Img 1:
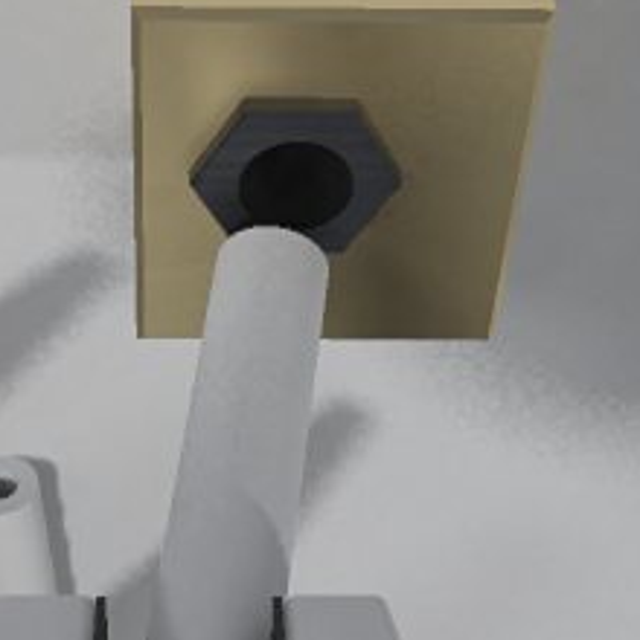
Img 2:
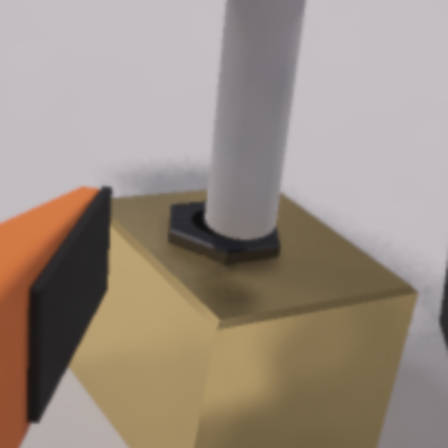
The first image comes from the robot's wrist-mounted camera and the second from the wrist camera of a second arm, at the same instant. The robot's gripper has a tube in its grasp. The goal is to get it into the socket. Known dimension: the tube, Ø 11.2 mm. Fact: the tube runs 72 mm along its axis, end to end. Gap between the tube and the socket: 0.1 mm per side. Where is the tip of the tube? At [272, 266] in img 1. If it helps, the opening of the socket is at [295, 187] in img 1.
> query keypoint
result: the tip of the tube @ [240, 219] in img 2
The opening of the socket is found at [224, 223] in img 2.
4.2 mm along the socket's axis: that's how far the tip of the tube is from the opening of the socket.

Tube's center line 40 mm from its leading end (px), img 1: [219, 605]
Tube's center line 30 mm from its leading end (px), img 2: [261, 42]
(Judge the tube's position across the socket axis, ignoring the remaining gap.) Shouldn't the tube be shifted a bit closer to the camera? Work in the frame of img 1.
Yes
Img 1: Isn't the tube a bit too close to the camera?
No
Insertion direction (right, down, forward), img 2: [-0.18, 0.92, 0.35]
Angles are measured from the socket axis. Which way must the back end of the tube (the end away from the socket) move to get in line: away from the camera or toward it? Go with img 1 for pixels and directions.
Toward it
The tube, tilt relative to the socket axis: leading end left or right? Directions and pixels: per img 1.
Right
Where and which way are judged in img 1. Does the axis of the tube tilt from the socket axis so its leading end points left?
No
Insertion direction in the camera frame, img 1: [0.00, -0.70, 0.71]
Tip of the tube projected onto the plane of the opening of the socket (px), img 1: [271, 239]
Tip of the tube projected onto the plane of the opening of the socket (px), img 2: [236, 243]
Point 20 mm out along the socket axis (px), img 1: [305, 327]
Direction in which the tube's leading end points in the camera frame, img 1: [0.14, -0.75, 0.64]
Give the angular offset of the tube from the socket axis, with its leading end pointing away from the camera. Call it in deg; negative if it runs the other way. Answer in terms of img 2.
9
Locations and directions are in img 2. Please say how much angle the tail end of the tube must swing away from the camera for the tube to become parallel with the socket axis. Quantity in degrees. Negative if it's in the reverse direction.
9
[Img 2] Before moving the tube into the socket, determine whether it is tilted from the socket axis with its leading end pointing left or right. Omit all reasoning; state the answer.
Right
